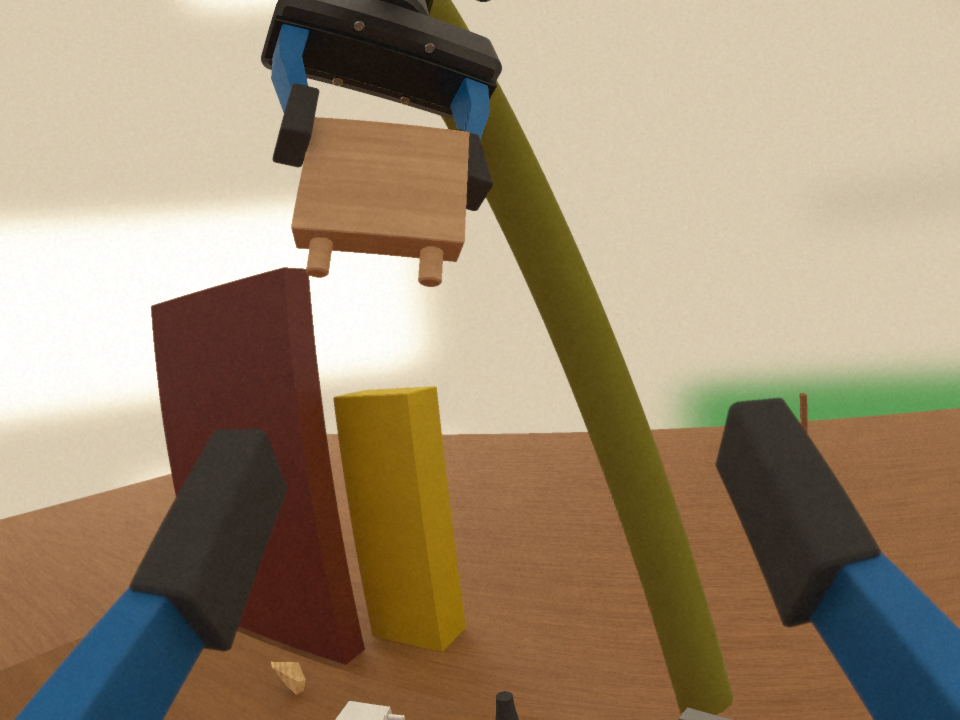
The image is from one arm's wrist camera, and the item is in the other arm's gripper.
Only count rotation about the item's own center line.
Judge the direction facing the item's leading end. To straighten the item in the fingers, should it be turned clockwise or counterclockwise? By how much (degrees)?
Clockwise, 16 deg
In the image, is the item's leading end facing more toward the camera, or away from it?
Toward
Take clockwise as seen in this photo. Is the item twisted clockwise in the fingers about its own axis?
No
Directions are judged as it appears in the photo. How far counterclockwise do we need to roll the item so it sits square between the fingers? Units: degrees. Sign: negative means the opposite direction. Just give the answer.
-16
